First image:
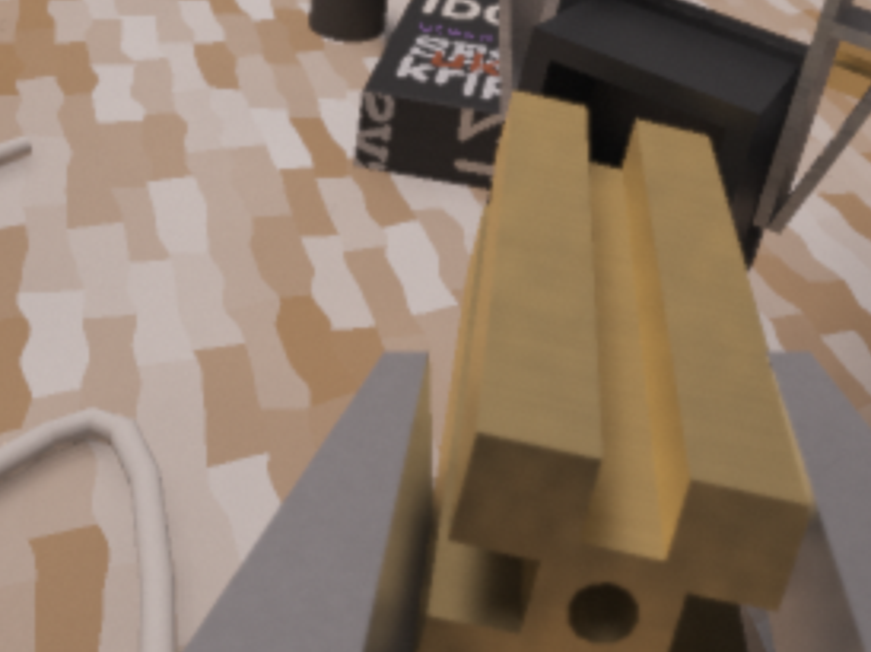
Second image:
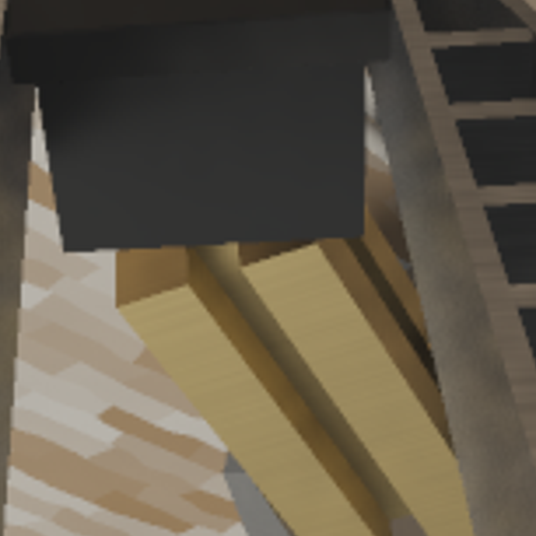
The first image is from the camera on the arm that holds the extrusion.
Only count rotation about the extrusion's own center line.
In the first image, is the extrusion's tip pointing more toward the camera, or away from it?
Away
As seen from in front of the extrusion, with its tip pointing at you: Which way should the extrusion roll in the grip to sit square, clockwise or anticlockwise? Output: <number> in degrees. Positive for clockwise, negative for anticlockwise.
14
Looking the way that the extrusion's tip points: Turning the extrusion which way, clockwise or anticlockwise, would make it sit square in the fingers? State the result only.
Anticlockwise
